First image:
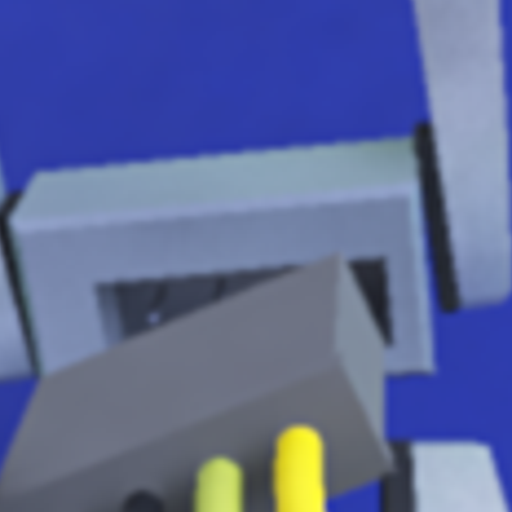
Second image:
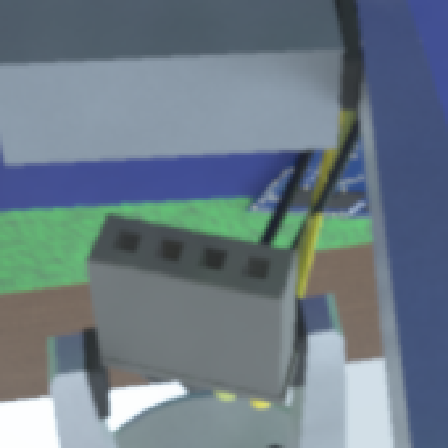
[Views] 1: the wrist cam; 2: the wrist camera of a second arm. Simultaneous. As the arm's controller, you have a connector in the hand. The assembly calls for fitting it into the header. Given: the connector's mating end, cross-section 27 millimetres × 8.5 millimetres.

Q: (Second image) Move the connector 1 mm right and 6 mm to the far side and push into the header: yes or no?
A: No. Twist the connector 18.2° clockwise, as seen from its back end. Then make that move, and push it straight in.
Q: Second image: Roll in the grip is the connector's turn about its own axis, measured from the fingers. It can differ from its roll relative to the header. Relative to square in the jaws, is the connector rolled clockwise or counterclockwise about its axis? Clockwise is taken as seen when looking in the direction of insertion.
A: counterclockwise
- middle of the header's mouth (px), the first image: (245, 315)
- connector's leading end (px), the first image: (211, 358)
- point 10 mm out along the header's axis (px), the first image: (237, 355)
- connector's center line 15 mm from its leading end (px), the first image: (194, 436)
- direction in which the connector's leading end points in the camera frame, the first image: [0.01, -0.48, 0.88]
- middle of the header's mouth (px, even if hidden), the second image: (186, 95)
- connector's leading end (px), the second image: (191, 254)
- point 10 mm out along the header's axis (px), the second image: (189, 151)
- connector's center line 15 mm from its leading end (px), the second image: (195, 321)
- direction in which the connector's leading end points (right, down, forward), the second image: [0.00, -0.77, -0.64]
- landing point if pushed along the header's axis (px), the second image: (183, 127)
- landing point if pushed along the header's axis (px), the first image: (232, 260)
